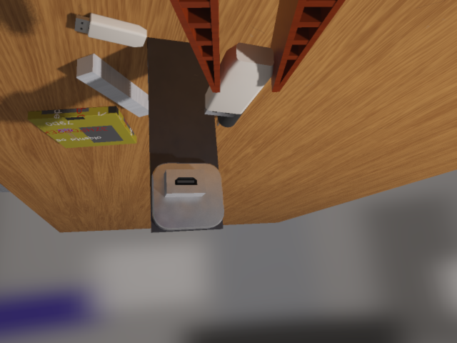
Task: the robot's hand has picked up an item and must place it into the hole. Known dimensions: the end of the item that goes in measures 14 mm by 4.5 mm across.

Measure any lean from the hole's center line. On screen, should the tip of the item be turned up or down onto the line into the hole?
down
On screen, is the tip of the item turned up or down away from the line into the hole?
up
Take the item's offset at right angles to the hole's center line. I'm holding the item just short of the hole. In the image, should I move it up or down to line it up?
down
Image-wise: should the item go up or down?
Down
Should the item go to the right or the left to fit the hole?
It should go to the left.
